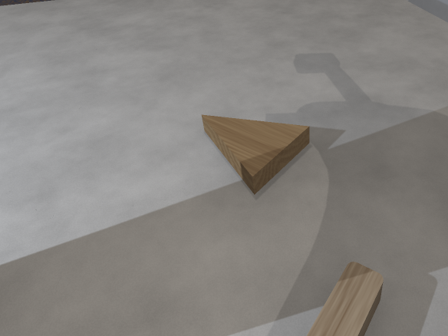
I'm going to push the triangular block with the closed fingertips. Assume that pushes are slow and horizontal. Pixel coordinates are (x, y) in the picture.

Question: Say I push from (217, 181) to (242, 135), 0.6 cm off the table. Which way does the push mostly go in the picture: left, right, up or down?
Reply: up

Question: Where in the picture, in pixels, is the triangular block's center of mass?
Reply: (254, 145)

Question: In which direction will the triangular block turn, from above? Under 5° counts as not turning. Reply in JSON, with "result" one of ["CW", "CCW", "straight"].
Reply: {"result": "CW"}
